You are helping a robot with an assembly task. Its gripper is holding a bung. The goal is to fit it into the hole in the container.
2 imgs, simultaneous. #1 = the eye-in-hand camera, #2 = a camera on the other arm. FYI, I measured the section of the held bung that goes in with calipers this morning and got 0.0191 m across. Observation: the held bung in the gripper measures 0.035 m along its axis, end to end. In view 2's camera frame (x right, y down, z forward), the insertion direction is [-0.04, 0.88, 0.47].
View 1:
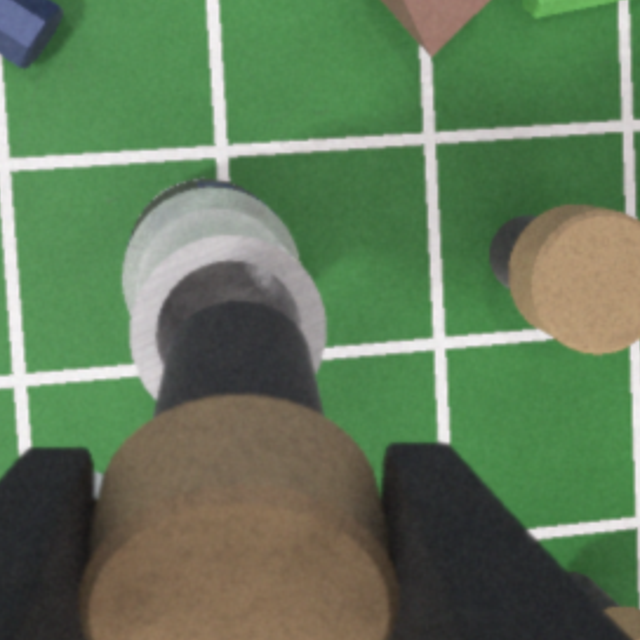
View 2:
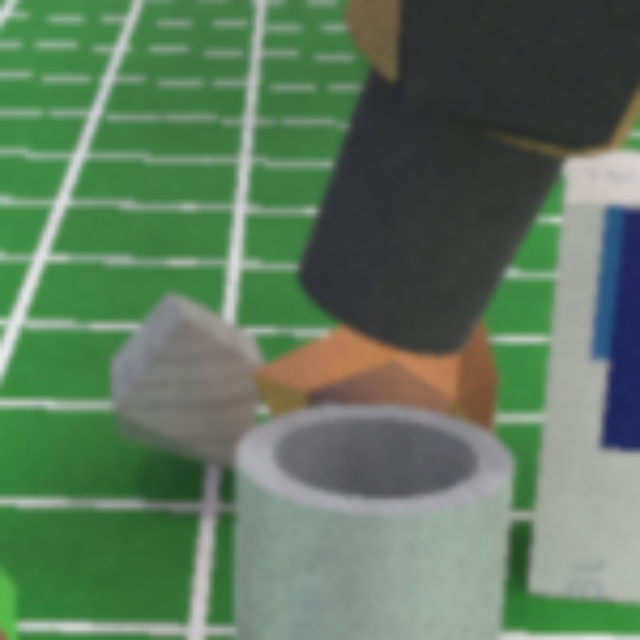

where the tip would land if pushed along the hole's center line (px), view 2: [375, 456]
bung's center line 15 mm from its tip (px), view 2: [447, 161]
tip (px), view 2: [382, 305]
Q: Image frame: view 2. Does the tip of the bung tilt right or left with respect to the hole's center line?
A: left
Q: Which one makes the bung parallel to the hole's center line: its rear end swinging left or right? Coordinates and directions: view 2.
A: left
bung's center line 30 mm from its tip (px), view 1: [239, 566]
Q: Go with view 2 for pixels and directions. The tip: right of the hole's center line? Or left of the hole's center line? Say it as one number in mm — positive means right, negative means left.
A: 0.0
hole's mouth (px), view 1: [229, 333]
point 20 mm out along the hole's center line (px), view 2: [385, 254]
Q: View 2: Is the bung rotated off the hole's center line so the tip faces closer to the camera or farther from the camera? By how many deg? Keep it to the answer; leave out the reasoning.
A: farther, 5°
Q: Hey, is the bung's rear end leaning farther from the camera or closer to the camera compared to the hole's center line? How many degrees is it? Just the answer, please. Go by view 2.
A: closer, 5°
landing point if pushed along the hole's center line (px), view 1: [229, 333]
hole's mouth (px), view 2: [375, 456]
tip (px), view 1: [238, 363]
